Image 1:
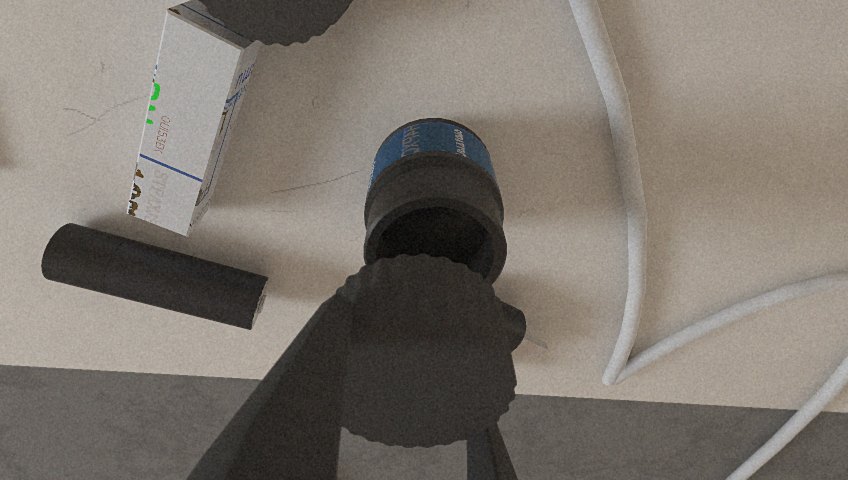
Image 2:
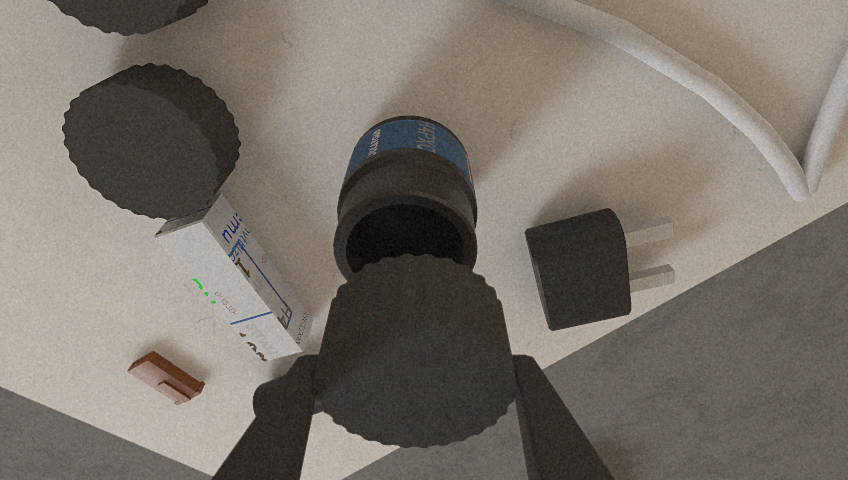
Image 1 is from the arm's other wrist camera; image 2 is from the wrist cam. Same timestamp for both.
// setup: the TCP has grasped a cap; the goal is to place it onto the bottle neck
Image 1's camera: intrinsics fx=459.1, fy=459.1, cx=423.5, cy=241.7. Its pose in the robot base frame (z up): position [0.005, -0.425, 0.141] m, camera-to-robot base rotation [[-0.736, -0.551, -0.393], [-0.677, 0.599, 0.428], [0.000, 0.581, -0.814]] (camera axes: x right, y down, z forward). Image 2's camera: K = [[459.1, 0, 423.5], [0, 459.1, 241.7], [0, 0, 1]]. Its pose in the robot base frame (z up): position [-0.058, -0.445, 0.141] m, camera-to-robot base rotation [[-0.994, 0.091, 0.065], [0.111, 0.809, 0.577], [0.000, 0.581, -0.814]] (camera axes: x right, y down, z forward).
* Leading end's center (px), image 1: [416, 322]
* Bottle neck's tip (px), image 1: [435, 257]
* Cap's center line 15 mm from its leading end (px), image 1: [415, 373]
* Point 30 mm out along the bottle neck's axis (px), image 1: [438, 345]
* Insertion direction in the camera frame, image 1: [0.00, -0.58, 0.81]
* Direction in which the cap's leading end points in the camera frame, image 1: [0.00, -0.58, 0.81]
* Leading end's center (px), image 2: [416, 322]
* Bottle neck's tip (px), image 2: [405, 255]
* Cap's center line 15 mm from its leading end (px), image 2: [415, 373]
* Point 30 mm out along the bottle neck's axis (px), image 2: [400, 343]
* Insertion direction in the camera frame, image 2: [0.00, -0.58, 0.81]
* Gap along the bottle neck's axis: 1.55 cm
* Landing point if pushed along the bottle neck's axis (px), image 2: [417, 281]
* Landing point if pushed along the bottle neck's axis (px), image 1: [417, 281]
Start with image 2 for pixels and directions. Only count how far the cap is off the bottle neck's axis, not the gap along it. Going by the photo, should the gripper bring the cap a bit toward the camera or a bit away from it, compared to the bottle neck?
A bit toward the camera, 8.8 mm.
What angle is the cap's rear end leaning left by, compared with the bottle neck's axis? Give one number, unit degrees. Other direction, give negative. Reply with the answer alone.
0
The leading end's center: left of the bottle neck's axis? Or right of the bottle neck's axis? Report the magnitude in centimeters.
Right, 0.34 cm
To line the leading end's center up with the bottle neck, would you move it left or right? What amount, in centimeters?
Left, 0.34 cm
